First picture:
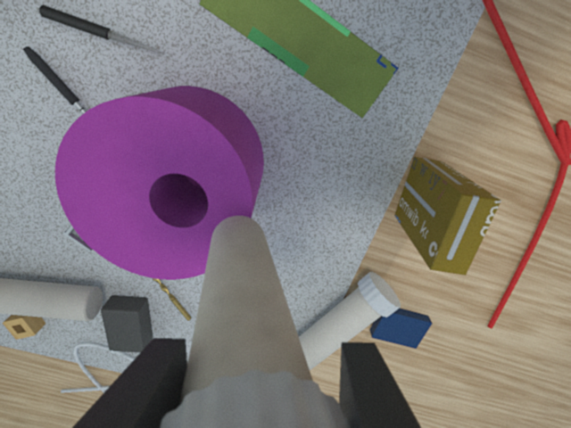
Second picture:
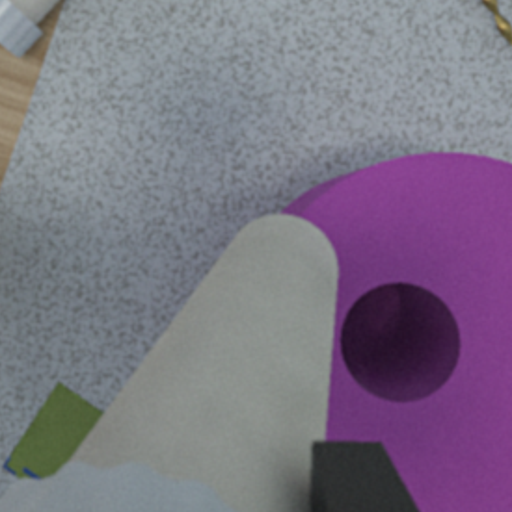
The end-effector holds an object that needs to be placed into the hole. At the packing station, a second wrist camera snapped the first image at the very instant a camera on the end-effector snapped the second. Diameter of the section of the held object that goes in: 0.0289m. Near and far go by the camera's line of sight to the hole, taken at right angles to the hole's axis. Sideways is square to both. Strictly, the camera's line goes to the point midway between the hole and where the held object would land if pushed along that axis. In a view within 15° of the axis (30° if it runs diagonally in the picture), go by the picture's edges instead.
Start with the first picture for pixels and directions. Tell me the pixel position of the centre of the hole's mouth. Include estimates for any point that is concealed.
[178, 201]
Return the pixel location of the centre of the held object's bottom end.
[238, 241]
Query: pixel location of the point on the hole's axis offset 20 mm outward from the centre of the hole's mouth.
[165, 217]
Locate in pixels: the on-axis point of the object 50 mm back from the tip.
[241, 280]
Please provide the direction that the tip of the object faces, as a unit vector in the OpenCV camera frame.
[-0.16, -0.23, 0.96]
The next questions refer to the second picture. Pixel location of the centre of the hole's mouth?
[400, 342]
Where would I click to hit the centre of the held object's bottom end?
[281, 267]
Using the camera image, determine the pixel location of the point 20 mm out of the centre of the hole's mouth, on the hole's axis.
[421, 357]
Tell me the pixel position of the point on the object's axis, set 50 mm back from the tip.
[254, 338]
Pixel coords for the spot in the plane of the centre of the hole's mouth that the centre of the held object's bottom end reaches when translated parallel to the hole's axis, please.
[279, 265]
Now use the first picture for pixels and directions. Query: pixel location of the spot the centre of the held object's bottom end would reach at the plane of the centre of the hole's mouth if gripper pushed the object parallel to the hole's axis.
[240, 234]
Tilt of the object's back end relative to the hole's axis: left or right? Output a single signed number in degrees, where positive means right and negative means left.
3
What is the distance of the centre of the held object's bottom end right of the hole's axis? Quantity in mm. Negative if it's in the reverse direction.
37.9
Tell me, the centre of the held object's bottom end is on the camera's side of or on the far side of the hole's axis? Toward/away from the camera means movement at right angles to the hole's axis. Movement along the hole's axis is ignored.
far side
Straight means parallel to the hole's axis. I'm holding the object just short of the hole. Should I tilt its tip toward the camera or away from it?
Toward the camera.
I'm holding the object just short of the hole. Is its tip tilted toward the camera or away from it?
Away from the camera.
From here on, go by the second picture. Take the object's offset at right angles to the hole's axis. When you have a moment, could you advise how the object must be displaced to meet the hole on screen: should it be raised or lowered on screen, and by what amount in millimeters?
Lowered, 20.3 mm
